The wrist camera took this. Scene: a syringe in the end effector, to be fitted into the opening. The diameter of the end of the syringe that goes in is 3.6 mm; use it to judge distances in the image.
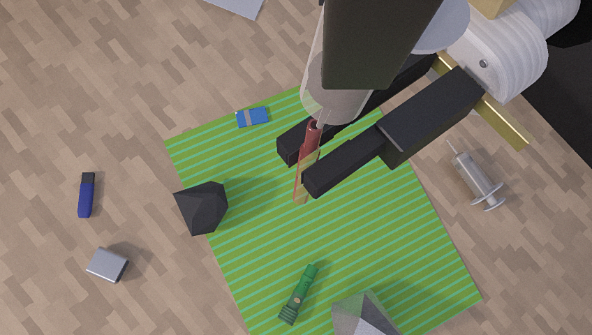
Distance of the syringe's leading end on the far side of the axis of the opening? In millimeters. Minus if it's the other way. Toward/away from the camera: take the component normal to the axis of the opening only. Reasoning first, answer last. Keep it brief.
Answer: Tip at (319, 125), opening at (315, 124)
Gap along the axis ≈ 15.9 mm
Pushed straight in, it lands at (315, 143)
Its miss has a component of 18.6 px closer to the camera
Scale that way ≈ 1.95 px/mm
Offset = 18.6 / 1.95 = 9.5 mm
Final answer: -9.5
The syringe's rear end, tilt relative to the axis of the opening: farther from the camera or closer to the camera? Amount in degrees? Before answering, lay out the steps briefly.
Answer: If it were straight, the syringe would be seen about 30° from end-on
It's seen about 29° from end-on
Its rear end leans 30 - 29 = 1° closer to the camera, so its tip points farther from the camera
Final answer: closer, 1°
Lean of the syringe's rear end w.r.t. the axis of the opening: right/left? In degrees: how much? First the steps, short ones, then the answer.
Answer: Tip at (319, 125)
20 mm back along its center line: (330, 100)
If it were straight, that would be at (325, 98)
The difference has a component of 4.7 px right
At about 2.75 px/mm, that's 4.7 / 2.75 = 1.7 mm
Its rear end leans asin(1.7 / 20) = 5° that way, so its tip points left
Final answer: right, 5°
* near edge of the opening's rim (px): (314, 129)
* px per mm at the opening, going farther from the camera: 1.9
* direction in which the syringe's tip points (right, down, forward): [-0.14, 0.36, 0.92]
